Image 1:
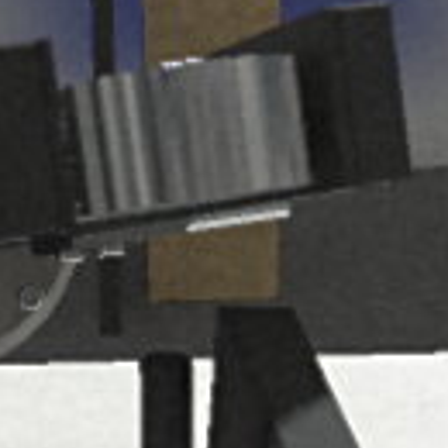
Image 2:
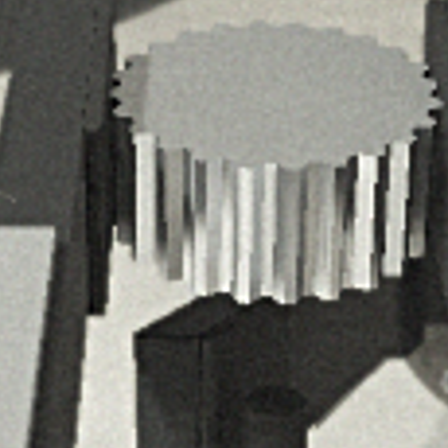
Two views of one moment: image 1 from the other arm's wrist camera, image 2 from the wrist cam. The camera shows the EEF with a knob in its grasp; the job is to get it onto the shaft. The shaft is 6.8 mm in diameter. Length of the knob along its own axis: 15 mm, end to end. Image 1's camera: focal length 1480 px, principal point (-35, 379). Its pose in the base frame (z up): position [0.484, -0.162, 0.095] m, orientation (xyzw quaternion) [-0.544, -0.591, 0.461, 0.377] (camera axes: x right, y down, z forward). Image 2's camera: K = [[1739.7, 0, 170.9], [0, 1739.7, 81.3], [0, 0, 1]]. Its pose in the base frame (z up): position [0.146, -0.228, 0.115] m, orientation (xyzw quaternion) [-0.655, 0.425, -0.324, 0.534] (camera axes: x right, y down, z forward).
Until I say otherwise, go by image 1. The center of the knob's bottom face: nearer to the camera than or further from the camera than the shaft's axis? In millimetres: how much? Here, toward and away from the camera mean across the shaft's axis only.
1.8 mm nearer

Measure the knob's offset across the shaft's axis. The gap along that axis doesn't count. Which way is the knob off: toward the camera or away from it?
Toward the camera, 1.8 mm.

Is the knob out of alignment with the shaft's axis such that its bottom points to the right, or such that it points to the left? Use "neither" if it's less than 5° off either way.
right

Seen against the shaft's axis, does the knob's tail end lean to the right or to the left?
left

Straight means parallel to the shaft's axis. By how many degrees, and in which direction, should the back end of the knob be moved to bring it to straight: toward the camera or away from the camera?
12°, toward the camera
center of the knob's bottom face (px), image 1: (169, 205)
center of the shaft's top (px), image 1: (165, 356)
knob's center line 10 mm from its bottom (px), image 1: (157, 122)
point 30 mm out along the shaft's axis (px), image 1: (162, 114)
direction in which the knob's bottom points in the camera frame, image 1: [0.15, 0.99, 0.08]
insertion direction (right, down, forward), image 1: [0.06, 0.96, 0.29]
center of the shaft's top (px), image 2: (274, 395)
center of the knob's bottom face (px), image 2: (271, 214)
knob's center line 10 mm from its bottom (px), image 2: (273, 129)
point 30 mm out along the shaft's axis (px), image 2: (269, 119)
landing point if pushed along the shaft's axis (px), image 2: (274, 388)
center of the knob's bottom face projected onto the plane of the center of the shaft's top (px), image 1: (172, 360)

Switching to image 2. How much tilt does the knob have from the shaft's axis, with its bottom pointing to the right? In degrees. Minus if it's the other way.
-2

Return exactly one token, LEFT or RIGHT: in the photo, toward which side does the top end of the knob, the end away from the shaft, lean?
RIGHT
